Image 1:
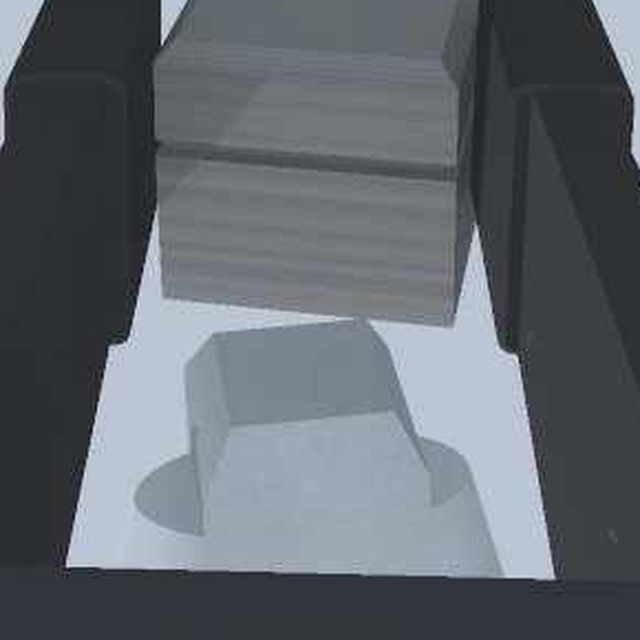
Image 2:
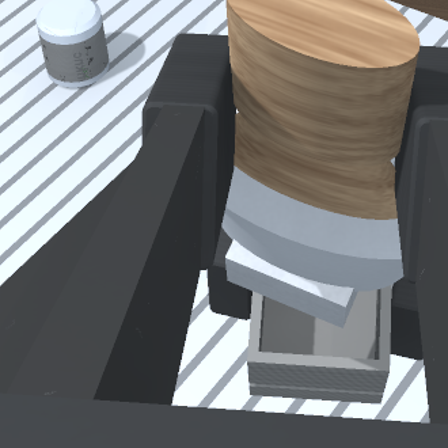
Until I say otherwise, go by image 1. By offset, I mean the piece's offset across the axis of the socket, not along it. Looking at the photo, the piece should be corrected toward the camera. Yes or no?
No
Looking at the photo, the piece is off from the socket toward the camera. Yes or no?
Yes
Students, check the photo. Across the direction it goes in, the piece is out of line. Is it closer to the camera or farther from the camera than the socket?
Closer
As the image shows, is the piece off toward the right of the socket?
No
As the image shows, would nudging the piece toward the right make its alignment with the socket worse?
No
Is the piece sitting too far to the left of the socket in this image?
Yes
